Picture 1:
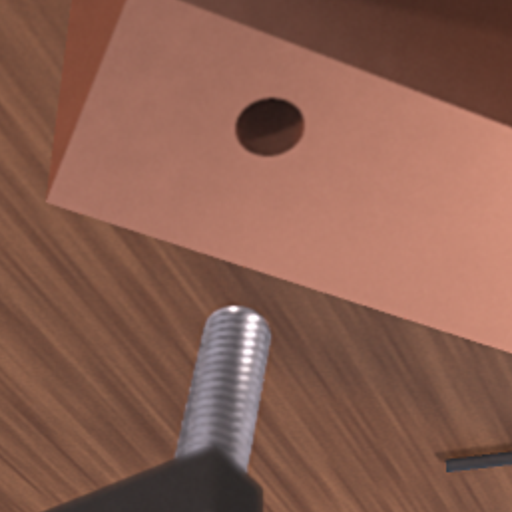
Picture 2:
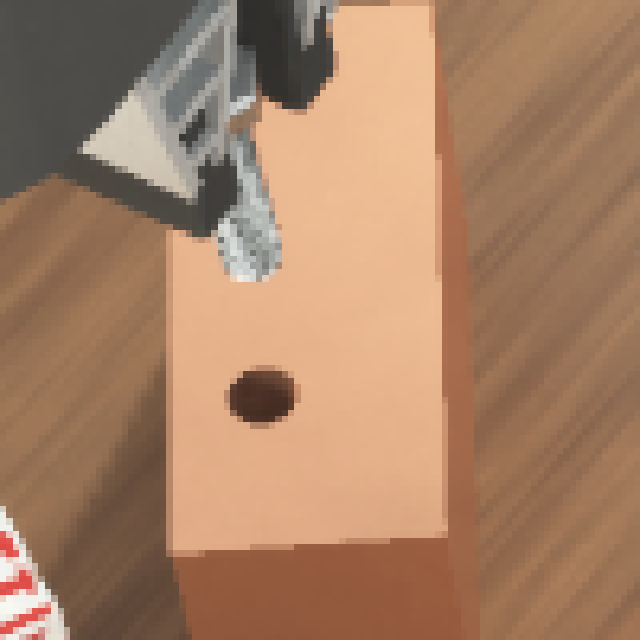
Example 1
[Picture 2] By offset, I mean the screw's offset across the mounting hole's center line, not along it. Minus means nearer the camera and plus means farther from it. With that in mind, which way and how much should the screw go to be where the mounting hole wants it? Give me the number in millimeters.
+2.7 mm

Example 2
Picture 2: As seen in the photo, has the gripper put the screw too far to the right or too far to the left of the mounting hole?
It has put it too far to the right.

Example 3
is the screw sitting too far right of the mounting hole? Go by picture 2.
yes

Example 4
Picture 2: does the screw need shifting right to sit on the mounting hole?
no

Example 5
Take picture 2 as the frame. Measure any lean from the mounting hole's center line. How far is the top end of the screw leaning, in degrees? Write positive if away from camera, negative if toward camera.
-9°

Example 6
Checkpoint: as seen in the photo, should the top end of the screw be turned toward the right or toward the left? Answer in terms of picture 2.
right

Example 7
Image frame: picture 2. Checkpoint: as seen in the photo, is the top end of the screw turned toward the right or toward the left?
left
